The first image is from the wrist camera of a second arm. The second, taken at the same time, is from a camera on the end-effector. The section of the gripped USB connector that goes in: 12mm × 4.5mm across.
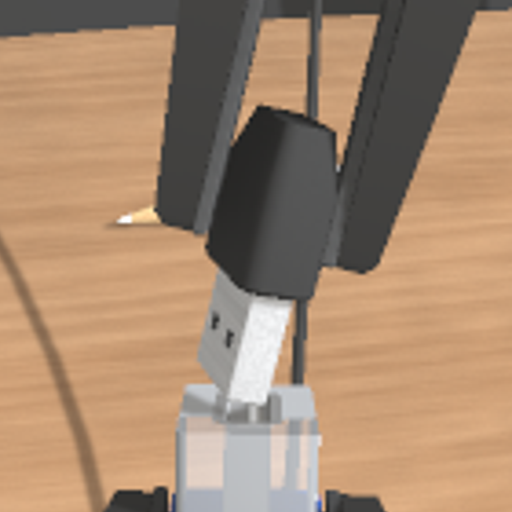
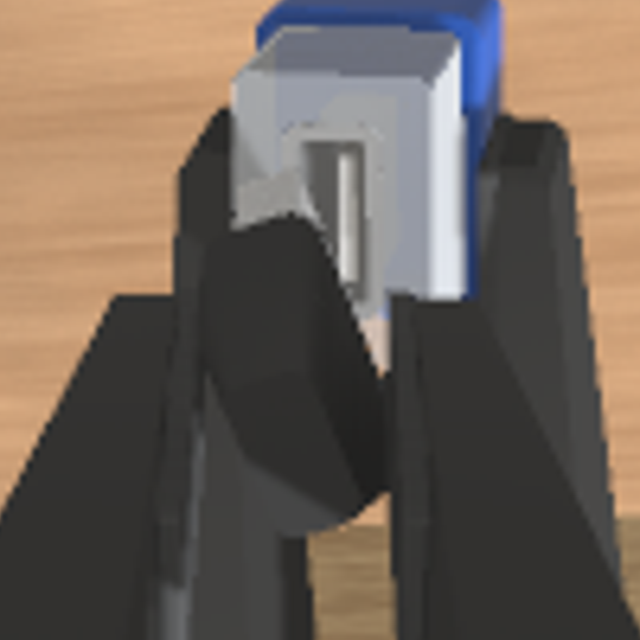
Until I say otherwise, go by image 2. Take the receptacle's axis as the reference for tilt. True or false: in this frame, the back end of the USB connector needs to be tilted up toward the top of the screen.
True
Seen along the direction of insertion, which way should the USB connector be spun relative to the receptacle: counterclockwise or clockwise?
It should be spun clockwise.
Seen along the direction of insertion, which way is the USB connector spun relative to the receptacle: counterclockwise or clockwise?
It's spun counterclockwise.
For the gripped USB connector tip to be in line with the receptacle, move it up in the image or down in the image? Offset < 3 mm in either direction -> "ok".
ok
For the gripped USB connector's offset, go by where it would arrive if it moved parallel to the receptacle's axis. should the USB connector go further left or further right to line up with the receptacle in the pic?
further right
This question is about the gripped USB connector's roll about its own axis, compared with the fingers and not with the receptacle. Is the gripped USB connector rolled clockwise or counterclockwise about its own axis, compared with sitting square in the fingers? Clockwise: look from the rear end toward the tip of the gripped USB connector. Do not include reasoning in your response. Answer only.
counterclockwise
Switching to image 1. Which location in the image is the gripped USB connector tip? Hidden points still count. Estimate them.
[229, 382]
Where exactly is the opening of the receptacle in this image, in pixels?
[248, 407]
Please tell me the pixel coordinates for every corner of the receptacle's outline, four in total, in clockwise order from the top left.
[226, 394], [269, 394], [271, 422], [224, 421]
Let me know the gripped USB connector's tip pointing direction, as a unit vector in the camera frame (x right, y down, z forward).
[-0.23, 0.93, 0.27]
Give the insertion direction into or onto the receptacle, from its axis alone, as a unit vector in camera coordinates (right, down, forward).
[-0.01, 0.98, 0.18]
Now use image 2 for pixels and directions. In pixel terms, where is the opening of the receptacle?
[333, 222]
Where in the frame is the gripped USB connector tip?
[296, 247]
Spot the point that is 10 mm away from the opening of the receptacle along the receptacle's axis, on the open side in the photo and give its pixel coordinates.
[301, 271]
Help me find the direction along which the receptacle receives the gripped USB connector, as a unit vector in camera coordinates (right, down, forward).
[0.25, -0.26, 0.93]
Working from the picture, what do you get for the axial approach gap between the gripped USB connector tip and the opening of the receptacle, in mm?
3.0
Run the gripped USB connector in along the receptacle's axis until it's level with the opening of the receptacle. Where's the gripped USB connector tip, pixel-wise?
[305, 233]
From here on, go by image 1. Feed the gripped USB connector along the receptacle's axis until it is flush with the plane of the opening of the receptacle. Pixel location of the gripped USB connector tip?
[229, 409]
